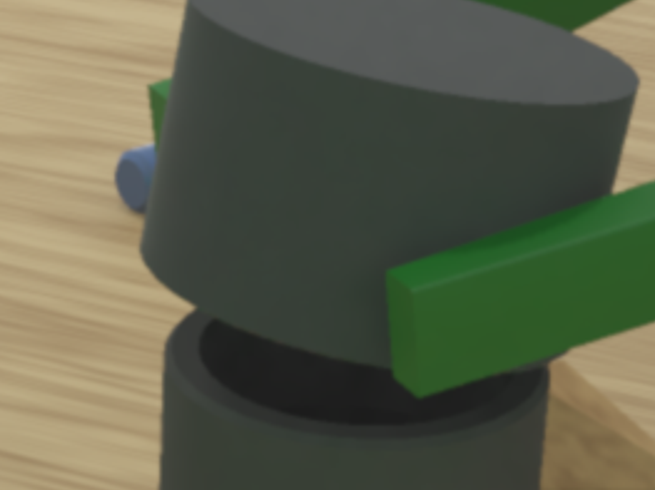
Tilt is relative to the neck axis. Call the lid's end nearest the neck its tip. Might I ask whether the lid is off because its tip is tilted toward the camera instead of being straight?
Yes
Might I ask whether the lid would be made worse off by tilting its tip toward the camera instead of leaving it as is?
Yes
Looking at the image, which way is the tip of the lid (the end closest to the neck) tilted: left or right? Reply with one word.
left
